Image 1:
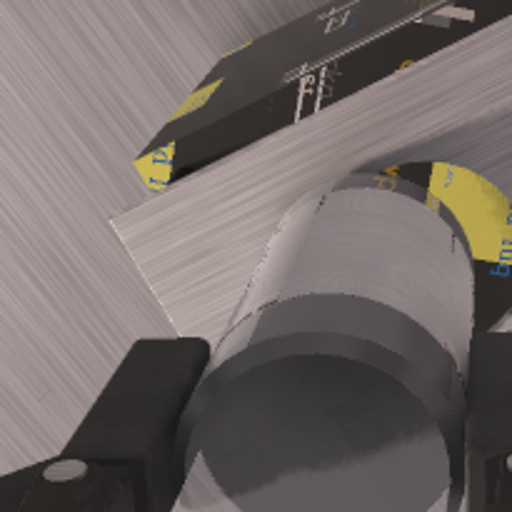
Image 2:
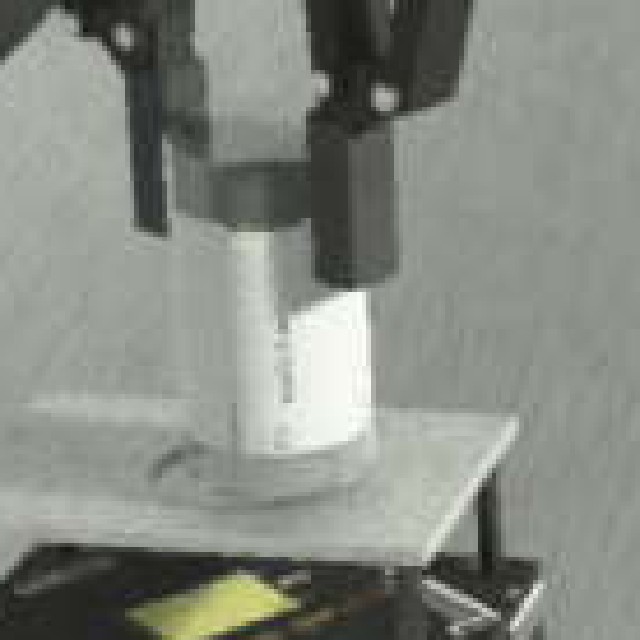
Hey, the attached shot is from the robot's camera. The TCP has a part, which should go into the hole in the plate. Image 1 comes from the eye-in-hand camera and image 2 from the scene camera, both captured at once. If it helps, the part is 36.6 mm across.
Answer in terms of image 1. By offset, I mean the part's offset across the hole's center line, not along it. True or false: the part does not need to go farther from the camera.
True

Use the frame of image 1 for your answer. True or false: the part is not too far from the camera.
False

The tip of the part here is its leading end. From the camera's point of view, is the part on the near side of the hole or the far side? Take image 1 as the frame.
The far side.

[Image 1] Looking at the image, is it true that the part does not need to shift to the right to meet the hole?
No

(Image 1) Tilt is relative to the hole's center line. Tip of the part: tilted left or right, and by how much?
Right by 2°
